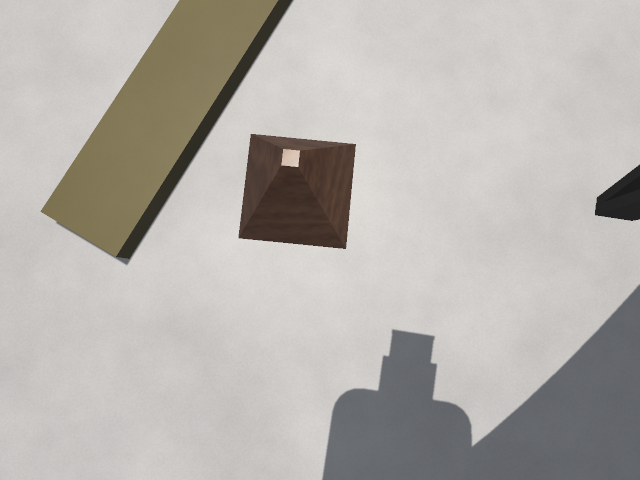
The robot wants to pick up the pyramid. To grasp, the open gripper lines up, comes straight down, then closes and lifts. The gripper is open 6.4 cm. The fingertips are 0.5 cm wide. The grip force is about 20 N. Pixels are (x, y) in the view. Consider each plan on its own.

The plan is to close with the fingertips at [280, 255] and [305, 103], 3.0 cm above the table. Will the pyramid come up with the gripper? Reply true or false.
true

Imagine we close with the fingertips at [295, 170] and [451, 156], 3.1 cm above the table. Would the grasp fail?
Yes.

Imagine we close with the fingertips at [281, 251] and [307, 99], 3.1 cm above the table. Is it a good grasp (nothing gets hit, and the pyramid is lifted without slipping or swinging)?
Yes
